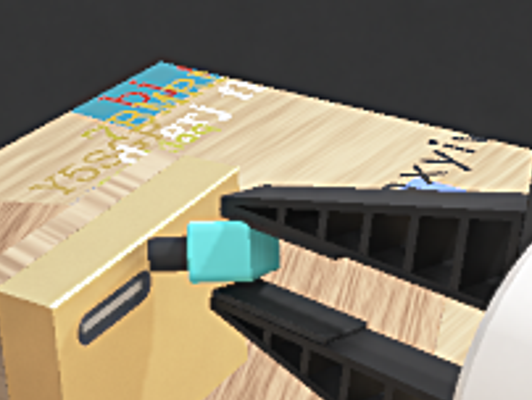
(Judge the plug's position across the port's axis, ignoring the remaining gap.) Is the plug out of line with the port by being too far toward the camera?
Yes
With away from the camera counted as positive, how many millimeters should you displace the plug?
4.6 mm
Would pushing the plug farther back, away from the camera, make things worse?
No
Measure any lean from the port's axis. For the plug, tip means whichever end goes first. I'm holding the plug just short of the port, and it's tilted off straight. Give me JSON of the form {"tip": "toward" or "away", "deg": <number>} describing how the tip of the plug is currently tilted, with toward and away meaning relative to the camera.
{"tip": "toward", "deg": 26.8}
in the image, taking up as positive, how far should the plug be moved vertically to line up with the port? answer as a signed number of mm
-13.0 mm
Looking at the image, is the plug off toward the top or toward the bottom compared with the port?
It's off toward the top of the image.
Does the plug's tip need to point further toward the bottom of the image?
No
